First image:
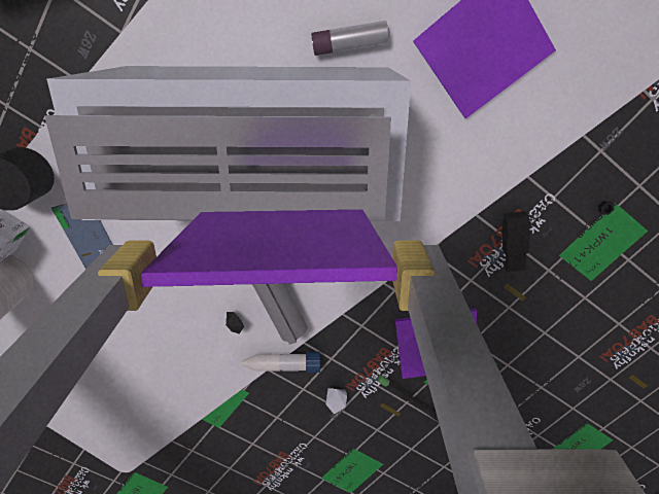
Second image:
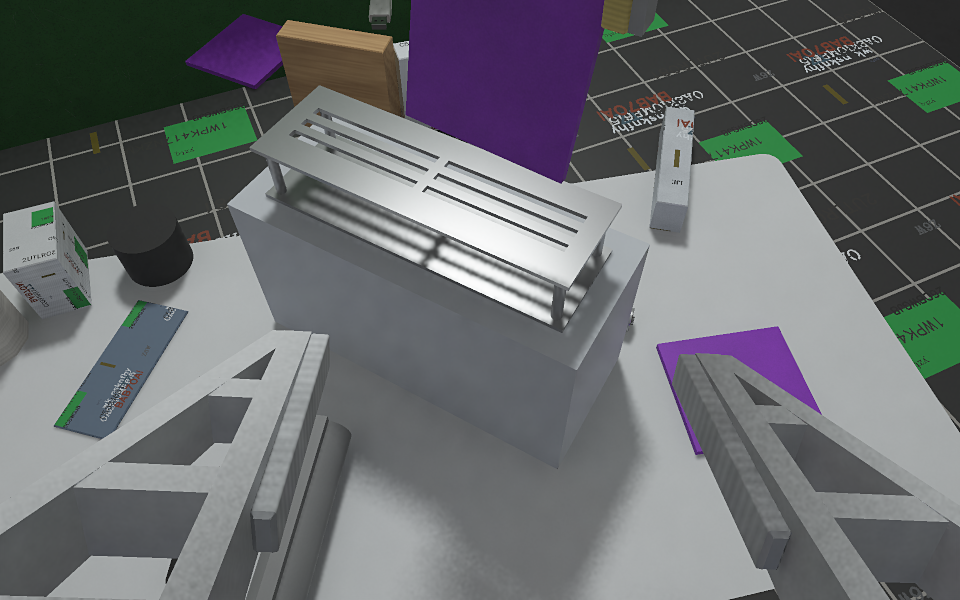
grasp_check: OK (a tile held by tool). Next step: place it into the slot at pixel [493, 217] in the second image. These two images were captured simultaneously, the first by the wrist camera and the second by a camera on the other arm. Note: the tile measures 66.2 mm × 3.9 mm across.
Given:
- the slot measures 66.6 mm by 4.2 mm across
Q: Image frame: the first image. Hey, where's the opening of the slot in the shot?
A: (298,187)
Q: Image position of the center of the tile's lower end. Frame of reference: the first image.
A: (282,215)
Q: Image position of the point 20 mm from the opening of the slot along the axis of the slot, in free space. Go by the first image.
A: (296,201)
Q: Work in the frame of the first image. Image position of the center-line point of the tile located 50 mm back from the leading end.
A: (276,251)
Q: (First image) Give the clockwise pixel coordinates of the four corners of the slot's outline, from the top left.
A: (229,183), (367,183), (367,192), (230,191)
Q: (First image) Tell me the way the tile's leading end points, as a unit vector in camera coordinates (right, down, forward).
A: [-0.06, -0.29, 0.95]
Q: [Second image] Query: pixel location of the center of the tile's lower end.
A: (483,146)
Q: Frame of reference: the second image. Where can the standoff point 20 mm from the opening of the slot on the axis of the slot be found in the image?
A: (493,182)
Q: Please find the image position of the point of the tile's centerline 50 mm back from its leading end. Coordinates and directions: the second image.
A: (502,17)
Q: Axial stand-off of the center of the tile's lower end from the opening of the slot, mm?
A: 36.2 mm
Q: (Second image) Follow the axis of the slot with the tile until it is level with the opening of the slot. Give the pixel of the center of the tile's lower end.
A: (483,213)
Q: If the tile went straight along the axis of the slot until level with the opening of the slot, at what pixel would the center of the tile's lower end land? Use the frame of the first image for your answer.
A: (289,187)
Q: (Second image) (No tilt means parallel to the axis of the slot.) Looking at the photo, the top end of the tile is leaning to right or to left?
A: right
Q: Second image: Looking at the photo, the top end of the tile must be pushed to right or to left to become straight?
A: left
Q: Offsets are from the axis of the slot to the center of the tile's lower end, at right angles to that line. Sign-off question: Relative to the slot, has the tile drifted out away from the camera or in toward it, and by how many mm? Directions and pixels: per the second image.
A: Out away from the camera, 2.1 mm
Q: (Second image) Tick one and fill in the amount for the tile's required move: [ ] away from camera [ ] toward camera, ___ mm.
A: Toward camera, 2.1 mm
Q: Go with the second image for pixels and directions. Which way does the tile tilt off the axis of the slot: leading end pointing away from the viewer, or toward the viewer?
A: Toward
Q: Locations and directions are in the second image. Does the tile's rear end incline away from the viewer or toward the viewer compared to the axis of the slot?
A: Away
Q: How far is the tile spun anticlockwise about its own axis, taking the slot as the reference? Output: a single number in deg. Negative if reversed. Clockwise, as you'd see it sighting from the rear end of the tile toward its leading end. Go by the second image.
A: 0.3
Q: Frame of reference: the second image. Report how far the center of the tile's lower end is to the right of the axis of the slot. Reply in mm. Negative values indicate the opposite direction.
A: -3.9
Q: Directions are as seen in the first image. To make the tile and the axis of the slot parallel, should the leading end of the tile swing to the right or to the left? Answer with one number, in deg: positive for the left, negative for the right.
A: -1.2
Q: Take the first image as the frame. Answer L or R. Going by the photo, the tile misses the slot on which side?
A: L
